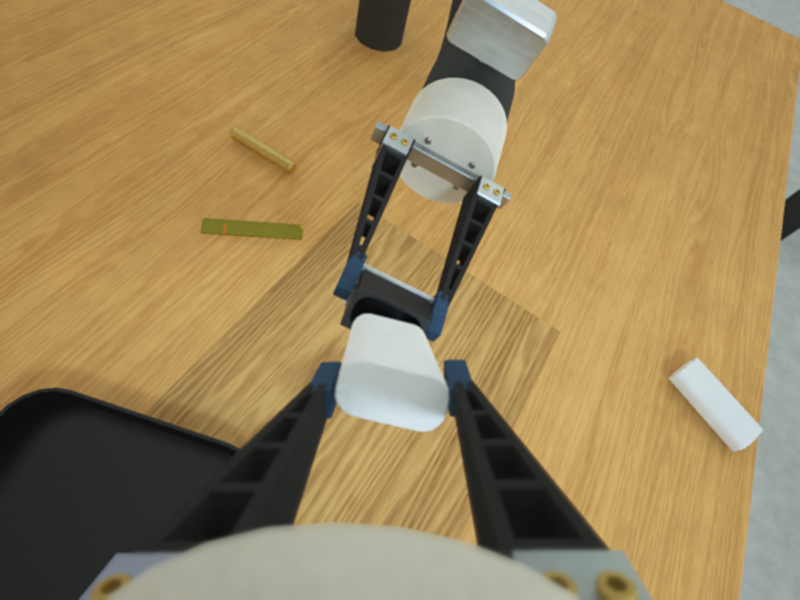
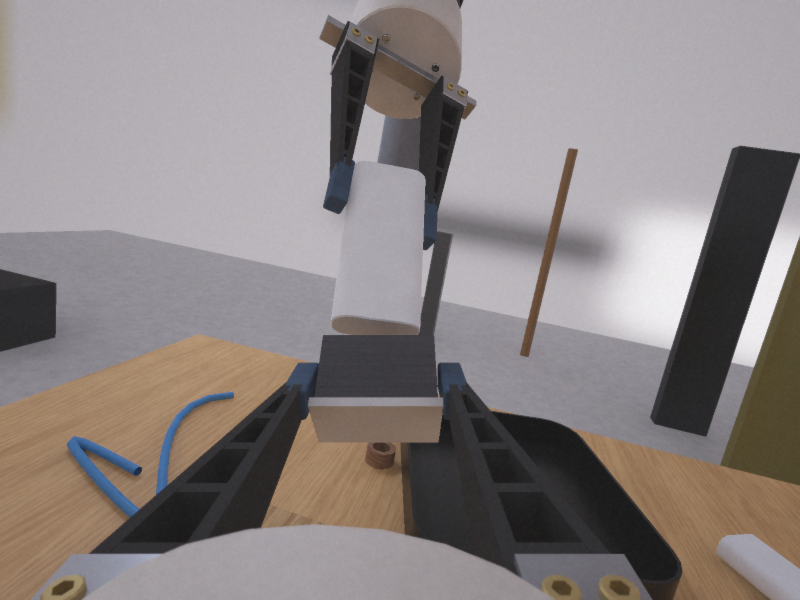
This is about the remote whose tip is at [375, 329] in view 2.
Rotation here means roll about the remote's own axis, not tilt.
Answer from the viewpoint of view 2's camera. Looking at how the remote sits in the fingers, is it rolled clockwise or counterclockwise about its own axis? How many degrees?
16° counterclockwise
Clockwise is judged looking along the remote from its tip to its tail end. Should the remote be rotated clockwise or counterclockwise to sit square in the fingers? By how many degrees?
16° clockwise
